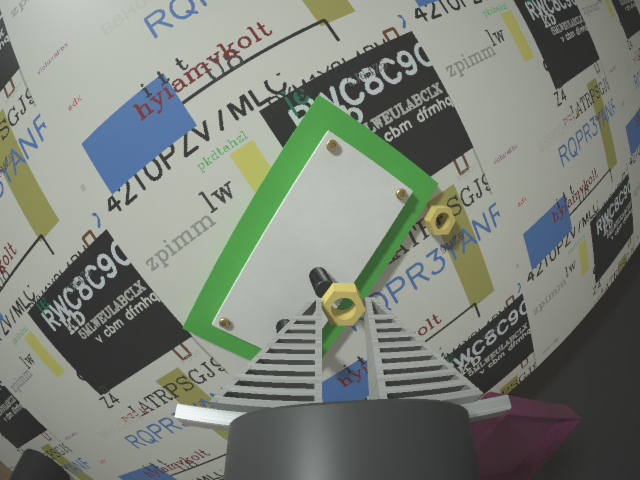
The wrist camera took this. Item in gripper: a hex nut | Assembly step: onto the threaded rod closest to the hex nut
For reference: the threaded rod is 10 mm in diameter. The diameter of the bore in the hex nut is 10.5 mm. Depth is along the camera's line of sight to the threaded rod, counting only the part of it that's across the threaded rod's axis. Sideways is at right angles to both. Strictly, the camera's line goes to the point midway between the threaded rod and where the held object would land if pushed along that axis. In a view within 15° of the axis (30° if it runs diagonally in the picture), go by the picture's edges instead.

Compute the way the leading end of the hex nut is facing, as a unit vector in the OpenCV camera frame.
[0.00, -0.28, 0.96]
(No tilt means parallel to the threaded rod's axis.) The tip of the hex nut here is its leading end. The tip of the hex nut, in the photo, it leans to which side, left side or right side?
right
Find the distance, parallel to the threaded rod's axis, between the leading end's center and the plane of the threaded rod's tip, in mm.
14 mm
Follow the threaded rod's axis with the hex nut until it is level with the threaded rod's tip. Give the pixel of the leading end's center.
(335, 287)
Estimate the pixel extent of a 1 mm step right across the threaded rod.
2.1
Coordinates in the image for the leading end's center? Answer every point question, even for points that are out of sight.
(342, 299)
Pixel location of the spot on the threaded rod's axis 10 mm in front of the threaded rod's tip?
(329, 298)
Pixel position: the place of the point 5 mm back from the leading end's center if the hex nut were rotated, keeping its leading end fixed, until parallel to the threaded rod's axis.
(345, 304)
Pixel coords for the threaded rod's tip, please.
(325, 290)
